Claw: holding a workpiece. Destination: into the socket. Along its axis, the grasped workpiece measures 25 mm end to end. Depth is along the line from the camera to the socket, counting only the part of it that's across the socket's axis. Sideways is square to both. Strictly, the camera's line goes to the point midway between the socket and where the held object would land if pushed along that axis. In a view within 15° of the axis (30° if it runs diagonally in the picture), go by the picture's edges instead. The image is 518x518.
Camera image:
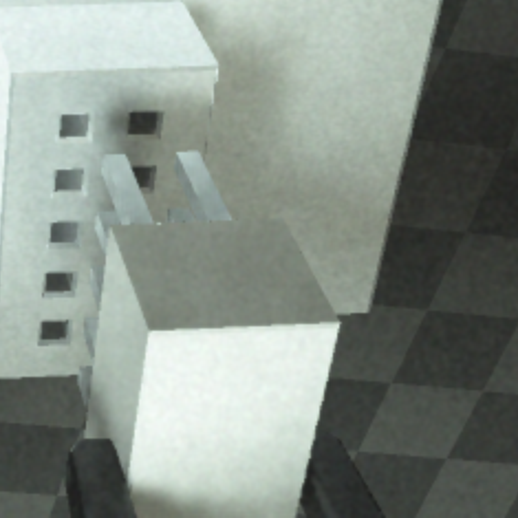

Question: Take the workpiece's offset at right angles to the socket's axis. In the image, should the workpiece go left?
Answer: Yes
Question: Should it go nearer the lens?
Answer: No
